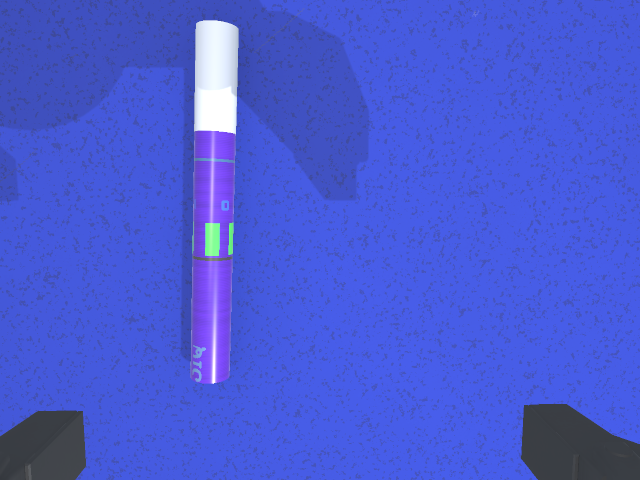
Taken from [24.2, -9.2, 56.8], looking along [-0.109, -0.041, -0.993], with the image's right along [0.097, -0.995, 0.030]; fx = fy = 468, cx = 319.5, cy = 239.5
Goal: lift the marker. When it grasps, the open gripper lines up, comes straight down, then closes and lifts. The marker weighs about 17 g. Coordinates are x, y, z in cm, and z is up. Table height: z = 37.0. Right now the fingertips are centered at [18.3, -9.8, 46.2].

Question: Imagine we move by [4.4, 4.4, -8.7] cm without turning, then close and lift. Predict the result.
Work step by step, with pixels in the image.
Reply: Open fingertips: [79, 213] and [336, 213]
Their height above the table: 0.4 cm
Way in: clear.
The fingers overlap it by 1.2 cm from their tips.
Width at the pads: 1.5 cm
Once gripped, the pads press on it head-on.
Weight: about 17 g
Center of mass: [213, 208], 0.2 cm horizontally from the middle of where it's gripped
The pads can hold that.
Answer: It's held firmly, and lifts cleanly.
